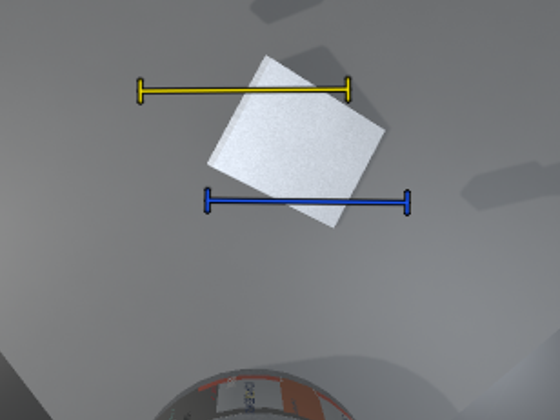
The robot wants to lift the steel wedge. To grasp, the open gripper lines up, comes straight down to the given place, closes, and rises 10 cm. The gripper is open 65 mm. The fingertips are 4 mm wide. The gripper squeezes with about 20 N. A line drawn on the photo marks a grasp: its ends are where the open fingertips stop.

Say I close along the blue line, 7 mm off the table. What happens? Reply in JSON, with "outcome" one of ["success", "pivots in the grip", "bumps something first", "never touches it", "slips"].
{"outcome": "slips"}
